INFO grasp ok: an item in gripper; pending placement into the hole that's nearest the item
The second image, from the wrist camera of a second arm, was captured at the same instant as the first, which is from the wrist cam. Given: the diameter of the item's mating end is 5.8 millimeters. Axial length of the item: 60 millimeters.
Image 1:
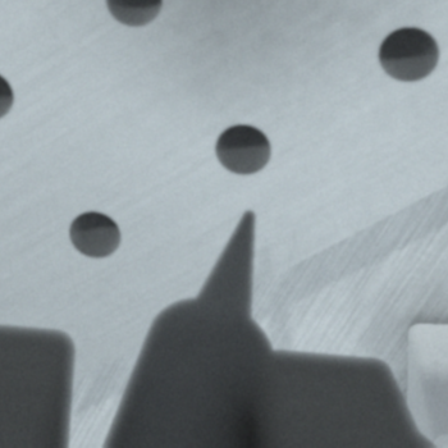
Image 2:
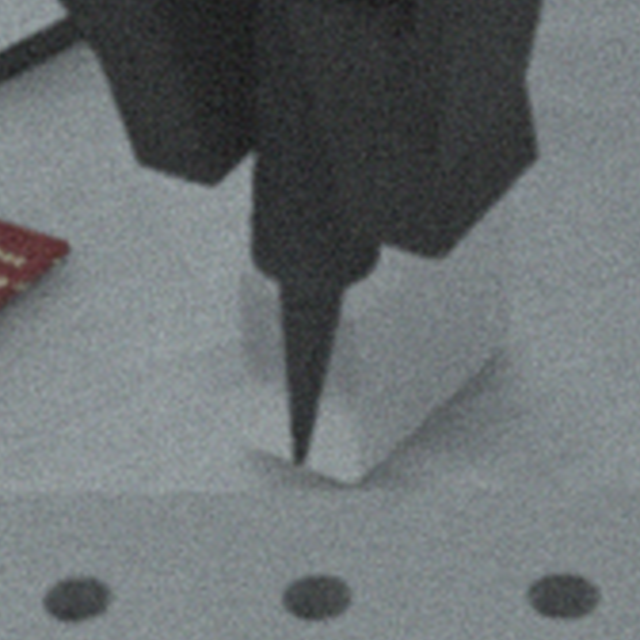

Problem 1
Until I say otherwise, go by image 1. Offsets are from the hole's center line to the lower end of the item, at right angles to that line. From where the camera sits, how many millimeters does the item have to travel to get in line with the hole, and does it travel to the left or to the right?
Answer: 1.1 mm, to the left

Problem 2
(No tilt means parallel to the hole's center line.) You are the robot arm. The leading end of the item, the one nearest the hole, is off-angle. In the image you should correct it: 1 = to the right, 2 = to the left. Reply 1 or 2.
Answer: 2

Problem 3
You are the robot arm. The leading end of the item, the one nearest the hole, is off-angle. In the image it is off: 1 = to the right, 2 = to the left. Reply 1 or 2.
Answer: 1

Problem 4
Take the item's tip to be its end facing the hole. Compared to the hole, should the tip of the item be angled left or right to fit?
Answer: Left.
